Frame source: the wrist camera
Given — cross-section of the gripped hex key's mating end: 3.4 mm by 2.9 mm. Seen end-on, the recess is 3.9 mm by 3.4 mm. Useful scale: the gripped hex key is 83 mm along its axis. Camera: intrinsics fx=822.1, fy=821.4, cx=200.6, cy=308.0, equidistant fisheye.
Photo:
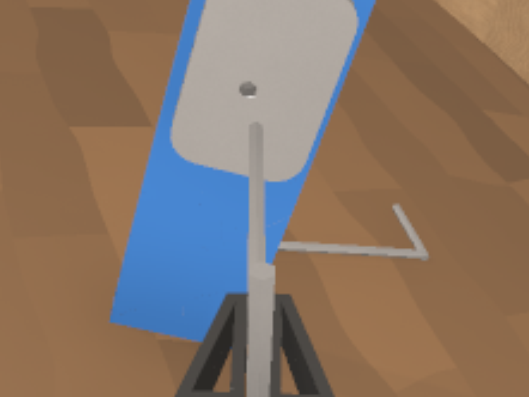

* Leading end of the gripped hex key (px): (255, 127)
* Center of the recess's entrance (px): (247, 89)
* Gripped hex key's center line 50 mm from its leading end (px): (256, 281)
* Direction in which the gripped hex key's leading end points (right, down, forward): [0.05, -0.68, 0.73]
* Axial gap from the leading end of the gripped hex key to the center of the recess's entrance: 9.2 mm
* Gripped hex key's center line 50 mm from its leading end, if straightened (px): (253, 280)
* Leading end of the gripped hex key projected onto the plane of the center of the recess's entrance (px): (255, 107)

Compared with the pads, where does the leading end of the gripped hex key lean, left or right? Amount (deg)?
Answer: Left, 1 degree

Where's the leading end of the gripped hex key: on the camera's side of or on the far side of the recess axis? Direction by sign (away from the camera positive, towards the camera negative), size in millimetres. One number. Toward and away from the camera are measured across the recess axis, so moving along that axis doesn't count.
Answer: 4.4

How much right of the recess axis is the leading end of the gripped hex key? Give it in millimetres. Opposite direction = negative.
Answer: 1.8

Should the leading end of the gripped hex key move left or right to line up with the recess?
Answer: Left

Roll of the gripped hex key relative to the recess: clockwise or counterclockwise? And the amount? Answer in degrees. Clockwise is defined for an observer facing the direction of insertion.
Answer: Can't tell exactly from this view: probably between 9 degrees clockwise and 32 degrees counterclockwise. I'd look again from closer, or from another side.
